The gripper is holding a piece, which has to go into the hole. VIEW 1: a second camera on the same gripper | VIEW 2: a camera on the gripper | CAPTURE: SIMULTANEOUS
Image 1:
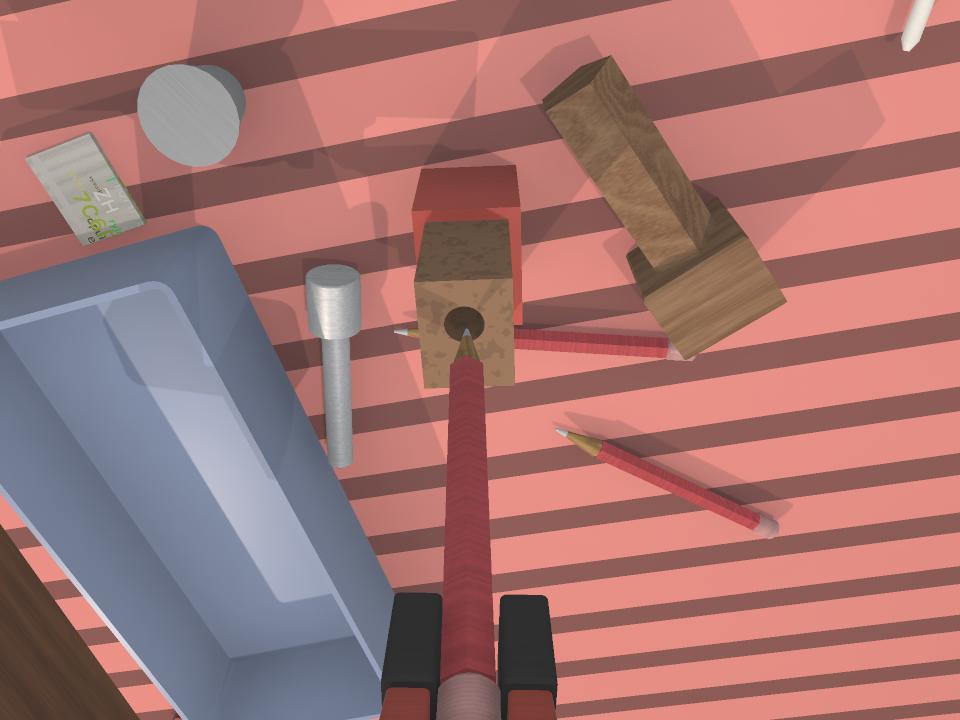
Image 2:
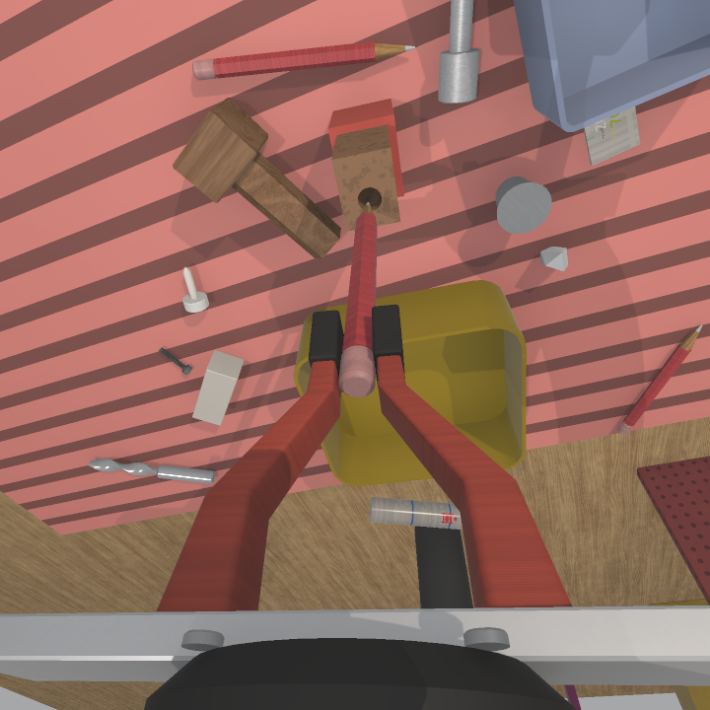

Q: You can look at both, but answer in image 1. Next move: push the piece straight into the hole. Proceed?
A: No. Shift the piece 1 mm left. Then guide it straight in.
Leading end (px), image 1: [466, 330]
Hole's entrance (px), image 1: [464, 324]
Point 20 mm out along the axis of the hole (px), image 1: [462, 367]
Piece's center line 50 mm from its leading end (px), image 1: [467, 459]
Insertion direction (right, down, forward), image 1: [0.01, -0.52, 0.85]
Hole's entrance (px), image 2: [369, 199]
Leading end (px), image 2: [368, 202]
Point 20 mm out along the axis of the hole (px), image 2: [369, 218]
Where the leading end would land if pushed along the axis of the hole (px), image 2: [368, 200]
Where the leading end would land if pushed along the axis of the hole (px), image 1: [467, 323]
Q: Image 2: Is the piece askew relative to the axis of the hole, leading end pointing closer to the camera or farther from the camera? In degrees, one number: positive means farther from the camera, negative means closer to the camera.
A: -1
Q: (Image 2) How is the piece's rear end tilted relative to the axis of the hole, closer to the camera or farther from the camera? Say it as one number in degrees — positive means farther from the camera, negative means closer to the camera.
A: 1
